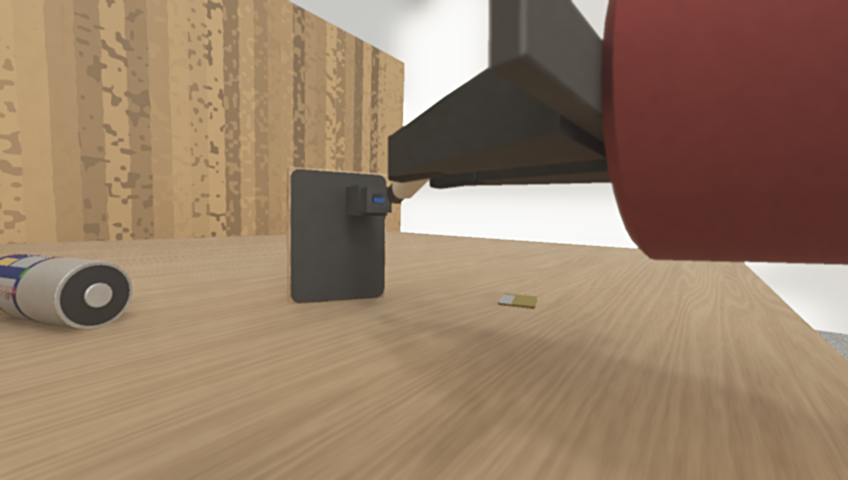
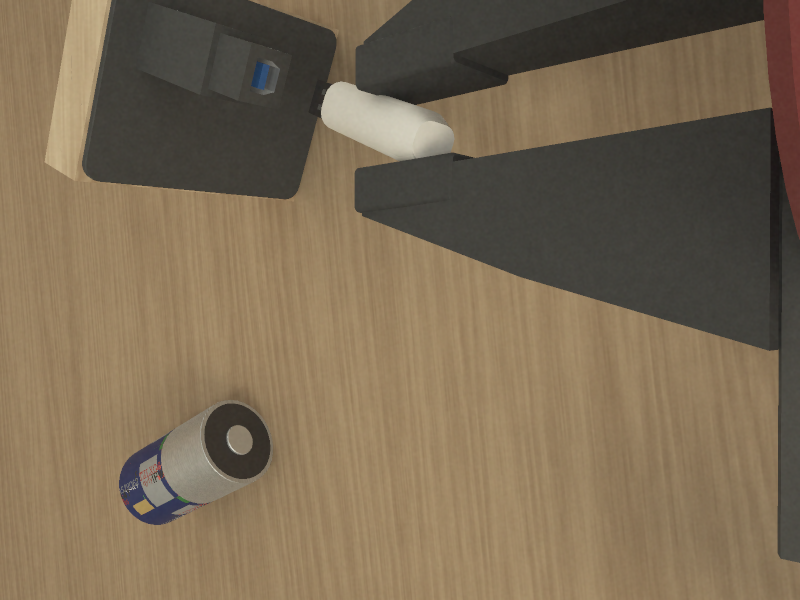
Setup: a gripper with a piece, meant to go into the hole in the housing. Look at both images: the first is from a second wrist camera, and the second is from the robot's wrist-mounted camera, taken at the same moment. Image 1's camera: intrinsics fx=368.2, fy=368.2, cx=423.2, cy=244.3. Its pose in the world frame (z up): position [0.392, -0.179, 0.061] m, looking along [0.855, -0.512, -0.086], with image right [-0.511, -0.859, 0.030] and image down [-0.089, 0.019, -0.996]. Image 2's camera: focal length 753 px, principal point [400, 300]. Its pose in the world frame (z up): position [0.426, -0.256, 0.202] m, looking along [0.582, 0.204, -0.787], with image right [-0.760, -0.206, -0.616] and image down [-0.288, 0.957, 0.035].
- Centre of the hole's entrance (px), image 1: [379, 200]
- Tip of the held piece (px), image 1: [394, 197]
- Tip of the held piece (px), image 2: [326, 100]
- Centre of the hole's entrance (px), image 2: [265, 77]
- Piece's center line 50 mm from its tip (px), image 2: [429, 141]
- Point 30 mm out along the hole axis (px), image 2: [345, 106]
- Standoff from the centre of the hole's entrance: 24.3 mm
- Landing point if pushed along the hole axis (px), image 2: [262, 77]
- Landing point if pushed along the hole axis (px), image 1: [379, 198]
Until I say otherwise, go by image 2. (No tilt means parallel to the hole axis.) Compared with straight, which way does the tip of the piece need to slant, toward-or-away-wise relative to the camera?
Toward the camera
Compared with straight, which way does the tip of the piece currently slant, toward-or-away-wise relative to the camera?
Away from the camera
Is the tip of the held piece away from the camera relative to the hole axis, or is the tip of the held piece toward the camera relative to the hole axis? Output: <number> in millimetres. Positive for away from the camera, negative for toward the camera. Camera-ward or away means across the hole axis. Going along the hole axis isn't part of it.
-1.0
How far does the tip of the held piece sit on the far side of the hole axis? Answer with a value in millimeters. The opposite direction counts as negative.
-1.0
